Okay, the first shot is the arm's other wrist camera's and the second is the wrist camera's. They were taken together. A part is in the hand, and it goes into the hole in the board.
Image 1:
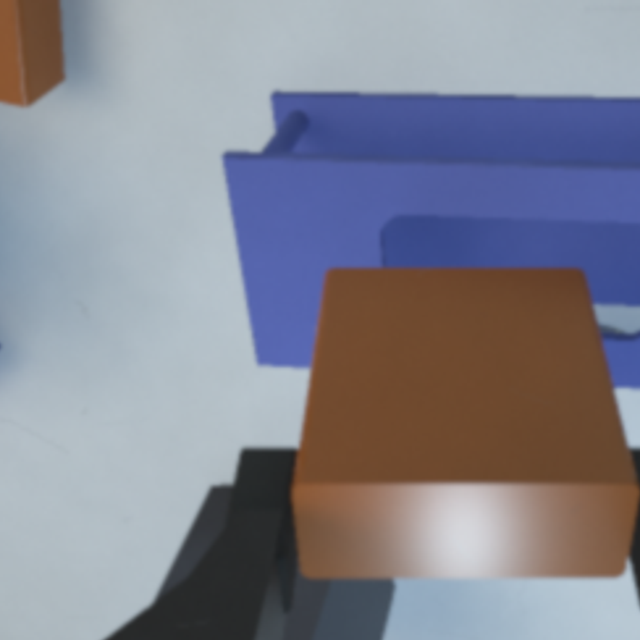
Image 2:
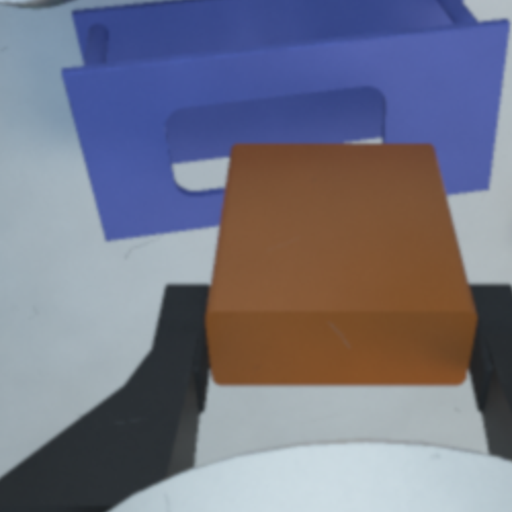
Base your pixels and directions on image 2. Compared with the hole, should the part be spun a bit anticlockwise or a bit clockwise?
anticlockwise
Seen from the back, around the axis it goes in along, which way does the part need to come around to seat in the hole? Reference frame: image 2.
Counterclockwise
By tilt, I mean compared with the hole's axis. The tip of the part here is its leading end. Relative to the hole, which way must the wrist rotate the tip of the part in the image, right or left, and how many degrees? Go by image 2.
Left, 8.8 degrees
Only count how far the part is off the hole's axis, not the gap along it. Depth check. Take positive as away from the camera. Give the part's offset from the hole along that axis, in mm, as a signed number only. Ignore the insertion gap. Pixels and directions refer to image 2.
+3.3
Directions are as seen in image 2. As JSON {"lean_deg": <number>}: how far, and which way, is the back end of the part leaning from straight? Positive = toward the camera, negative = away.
{"lean_deg": 3.5}
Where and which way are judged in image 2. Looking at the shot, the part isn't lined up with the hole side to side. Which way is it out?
Right
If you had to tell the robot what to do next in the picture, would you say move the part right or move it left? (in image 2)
I'd say move it left.
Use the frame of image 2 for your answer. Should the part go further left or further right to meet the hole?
left
